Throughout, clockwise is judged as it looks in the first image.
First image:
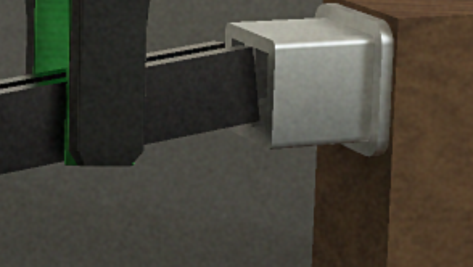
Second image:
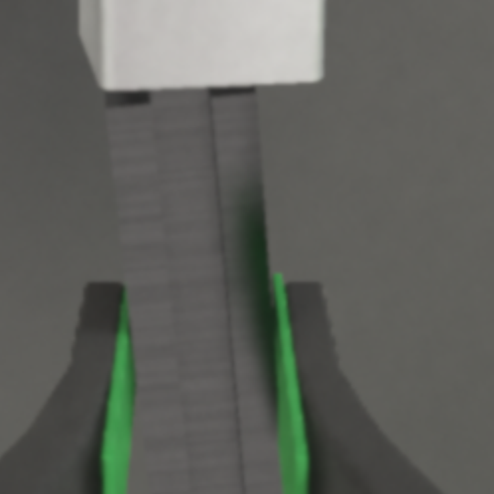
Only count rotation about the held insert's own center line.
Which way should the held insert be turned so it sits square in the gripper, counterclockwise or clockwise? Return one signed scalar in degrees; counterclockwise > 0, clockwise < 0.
4
